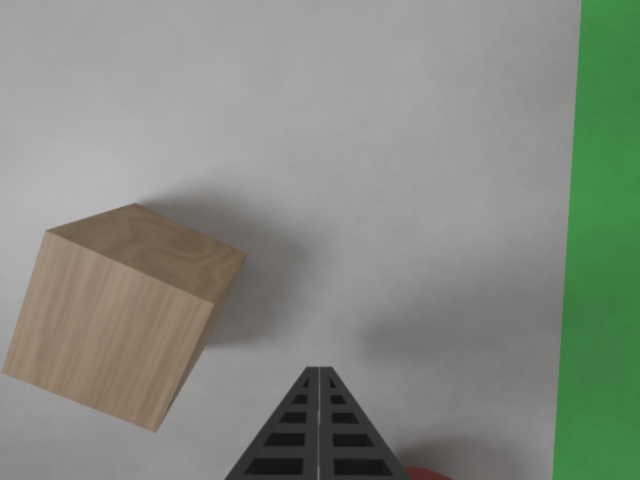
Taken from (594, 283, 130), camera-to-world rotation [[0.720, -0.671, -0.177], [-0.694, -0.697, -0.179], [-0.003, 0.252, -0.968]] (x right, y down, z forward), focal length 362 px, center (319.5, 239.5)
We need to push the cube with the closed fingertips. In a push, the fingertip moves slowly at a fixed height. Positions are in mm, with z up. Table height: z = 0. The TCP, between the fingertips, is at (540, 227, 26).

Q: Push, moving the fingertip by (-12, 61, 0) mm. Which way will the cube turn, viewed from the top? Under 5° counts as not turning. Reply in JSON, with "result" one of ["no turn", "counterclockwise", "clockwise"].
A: {"result": "counterclockwise"}

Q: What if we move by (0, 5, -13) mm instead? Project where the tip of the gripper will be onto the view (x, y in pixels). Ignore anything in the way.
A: (310, 355)

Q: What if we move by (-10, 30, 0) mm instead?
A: (229, 347)
